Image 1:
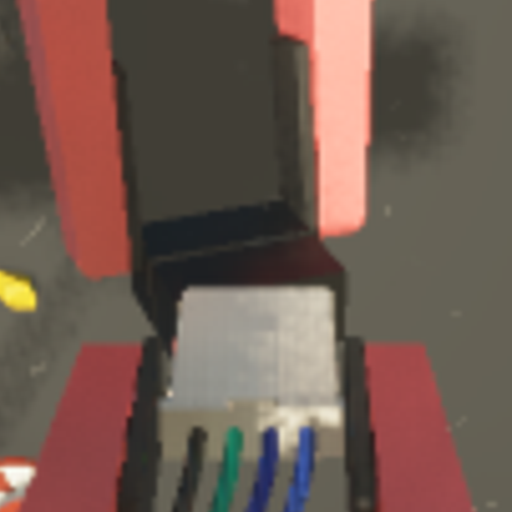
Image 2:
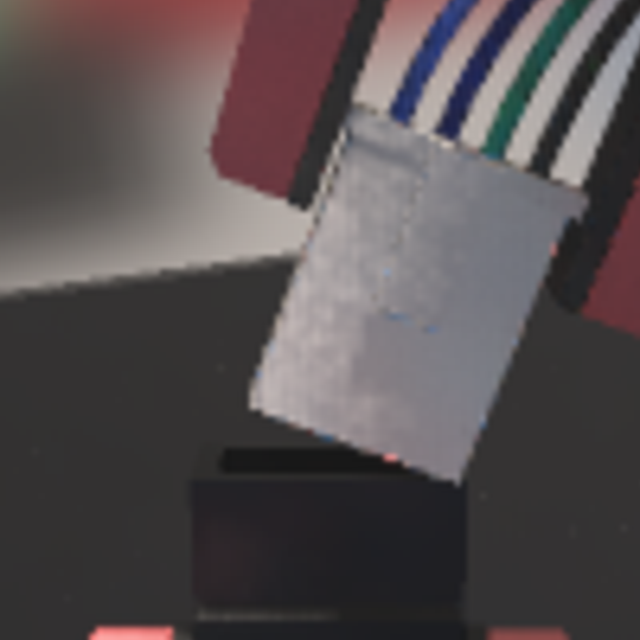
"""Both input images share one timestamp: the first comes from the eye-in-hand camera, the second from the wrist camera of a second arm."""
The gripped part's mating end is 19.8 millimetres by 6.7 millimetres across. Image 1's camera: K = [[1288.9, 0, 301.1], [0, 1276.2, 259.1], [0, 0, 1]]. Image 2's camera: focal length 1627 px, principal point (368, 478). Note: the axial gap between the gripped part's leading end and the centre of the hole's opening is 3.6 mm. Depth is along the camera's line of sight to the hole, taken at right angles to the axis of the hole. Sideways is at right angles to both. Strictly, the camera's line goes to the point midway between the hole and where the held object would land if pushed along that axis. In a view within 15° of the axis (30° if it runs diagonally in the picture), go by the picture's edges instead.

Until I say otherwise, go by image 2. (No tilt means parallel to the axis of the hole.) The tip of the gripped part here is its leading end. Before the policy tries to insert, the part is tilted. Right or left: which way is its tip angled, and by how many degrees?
Left, 21 degrees
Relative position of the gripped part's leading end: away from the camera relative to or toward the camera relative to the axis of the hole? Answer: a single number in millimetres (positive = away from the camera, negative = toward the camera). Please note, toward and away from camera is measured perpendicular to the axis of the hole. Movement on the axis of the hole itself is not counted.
-4.7
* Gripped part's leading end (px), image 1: (257, 309)
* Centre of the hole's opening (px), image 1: (263, 322)
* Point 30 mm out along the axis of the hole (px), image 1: (350, 443)
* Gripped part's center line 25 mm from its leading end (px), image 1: (253, 422)
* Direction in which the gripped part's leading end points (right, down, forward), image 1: [-0.01, -0.50, 0.87]
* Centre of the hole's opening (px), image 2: (329, 460)
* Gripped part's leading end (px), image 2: (353, 437)
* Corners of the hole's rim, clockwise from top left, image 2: (223, 448), (437, 448), (440, 472), (217, 472)
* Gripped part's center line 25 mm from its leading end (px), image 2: (458, 172)
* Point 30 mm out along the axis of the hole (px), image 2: (327, 130)
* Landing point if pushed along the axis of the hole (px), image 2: (353, 476)
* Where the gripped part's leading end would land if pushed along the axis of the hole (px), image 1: (247, 297)
